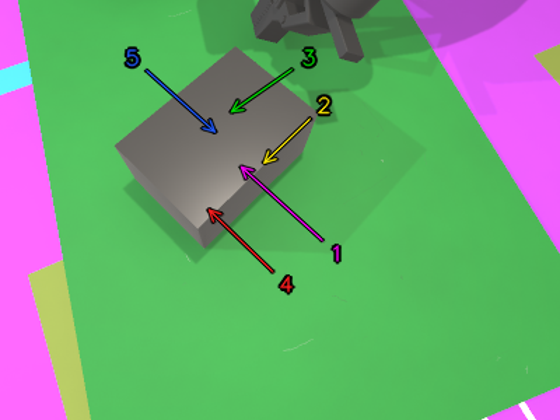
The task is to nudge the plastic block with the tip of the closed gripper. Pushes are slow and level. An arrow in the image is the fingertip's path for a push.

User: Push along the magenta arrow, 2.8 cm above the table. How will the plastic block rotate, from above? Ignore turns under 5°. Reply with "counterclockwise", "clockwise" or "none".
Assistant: none
